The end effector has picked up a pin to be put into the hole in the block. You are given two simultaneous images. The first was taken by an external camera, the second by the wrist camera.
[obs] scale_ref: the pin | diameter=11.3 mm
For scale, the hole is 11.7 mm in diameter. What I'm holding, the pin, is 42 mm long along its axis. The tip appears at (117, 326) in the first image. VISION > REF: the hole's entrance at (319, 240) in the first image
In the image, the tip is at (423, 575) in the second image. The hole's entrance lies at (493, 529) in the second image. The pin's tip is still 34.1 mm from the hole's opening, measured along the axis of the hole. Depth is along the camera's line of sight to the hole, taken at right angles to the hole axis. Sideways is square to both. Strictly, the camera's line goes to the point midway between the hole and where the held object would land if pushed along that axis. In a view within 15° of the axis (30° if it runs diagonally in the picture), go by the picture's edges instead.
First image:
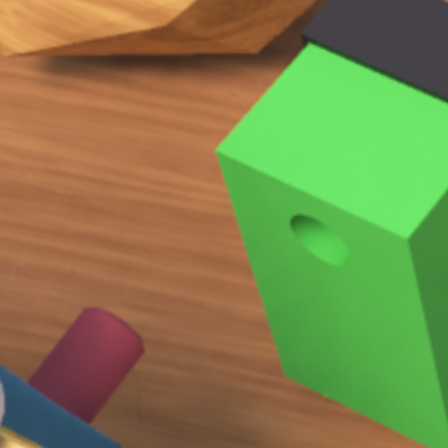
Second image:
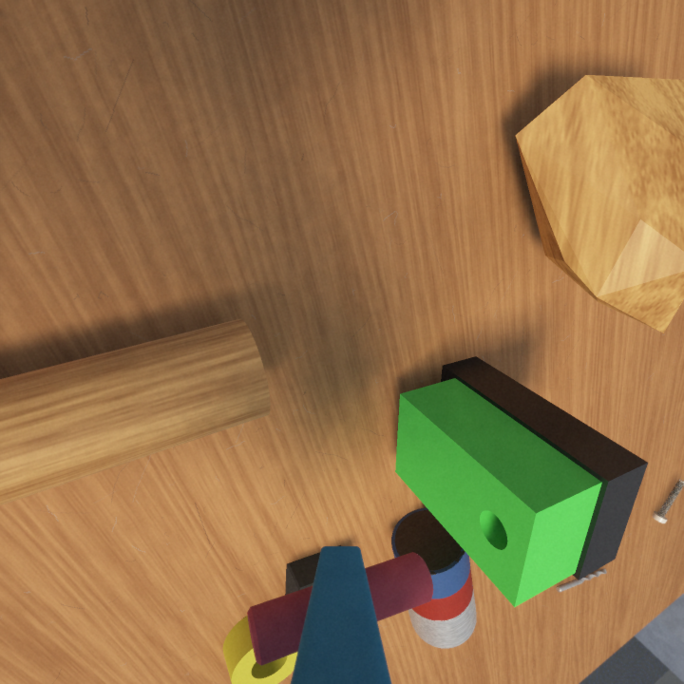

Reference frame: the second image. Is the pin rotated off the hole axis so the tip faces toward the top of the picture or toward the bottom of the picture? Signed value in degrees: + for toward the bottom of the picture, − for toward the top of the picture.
5

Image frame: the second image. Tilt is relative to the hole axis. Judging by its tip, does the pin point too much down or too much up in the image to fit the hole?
down

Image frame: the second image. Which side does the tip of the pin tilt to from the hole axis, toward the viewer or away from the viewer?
toward

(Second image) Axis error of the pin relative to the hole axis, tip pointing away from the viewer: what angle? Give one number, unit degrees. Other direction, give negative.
-3

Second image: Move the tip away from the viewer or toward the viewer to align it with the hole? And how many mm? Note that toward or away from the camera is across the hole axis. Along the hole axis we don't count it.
away, 15.5 mm

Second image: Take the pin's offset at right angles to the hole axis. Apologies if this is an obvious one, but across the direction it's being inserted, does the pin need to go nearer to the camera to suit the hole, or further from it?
further
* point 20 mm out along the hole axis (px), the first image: (246, 329)
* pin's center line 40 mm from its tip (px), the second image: (260, 633)
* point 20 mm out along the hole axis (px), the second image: (439, 555)
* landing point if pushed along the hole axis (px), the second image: (526, 525)
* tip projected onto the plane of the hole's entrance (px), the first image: (250, 173)

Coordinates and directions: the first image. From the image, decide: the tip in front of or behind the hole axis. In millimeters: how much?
in front, 2.9 mm

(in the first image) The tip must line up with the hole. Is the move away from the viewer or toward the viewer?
away
